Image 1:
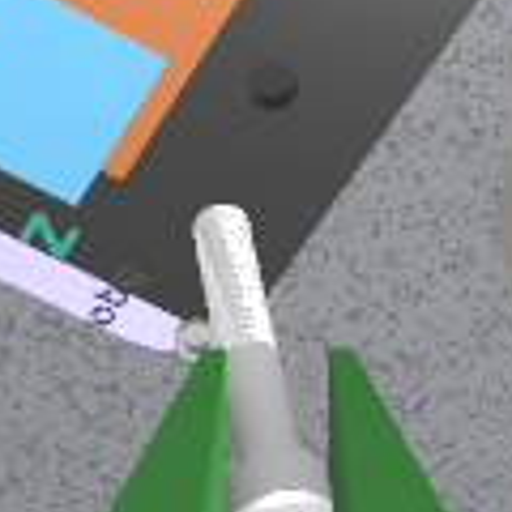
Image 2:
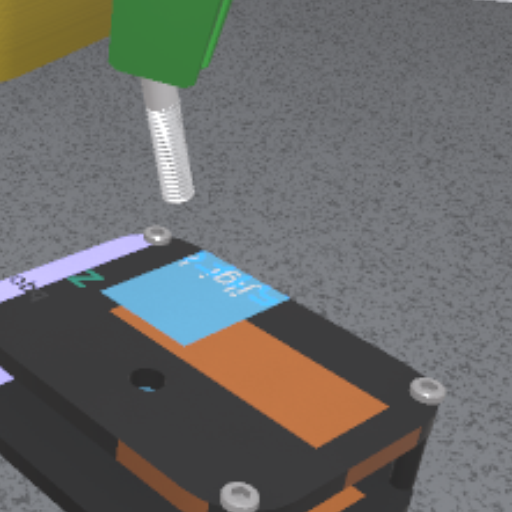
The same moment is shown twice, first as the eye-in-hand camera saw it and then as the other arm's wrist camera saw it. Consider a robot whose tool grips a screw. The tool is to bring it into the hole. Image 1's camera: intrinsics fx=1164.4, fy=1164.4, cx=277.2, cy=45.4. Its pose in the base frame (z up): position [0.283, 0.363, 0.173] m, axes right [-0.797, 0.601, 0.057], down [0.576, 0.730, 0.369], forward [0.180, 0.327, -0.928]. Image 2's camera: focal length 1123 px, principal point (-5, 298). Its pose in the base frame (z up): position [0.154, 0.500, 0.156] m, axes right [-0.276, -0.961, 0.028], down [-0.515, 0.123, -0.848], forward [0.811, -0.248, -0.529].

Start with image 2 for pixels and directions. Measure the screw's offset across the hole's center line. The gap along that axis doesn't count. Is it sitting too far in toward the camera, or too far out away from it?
Too far out away from it
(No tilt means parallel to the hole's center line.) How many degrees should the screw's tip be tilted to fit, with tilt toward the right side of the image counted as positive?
-15°
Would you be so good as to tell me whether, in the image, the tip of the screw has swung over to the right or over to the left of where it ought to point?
It has swung 15° over to the right.
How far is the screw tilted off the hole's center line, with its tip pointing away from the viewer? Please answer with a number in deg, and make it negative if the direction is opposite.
+5
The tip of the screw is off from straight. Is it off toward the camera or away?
away
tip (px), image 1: (220, 223)
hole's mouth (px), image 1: (272, 85)
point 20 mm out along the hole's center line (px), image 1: (281, 152)
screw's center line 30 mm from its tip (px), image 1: (269, 463)
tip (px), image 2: (178, 195)
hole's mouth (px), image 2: (147, 379)
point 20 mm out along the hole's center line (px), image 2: (158, 292)
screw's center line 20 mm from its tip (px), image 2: (161, 97)
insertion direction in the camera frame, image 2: [-0.03, 0.85, 0.53]
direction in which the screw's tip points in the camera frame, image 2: [0.24, 0.81, 0.54]
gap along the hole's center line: 36.6 mm
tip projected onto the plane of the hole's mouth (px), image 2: (157, 358)
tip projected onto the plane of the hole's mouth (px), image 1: (217, 86)
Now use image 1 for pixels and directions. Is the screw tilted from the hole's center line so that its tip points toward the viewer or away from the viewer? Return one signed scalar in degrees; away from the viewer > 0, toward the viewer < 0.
-14
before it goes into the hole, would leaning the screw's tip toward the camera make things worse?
yes
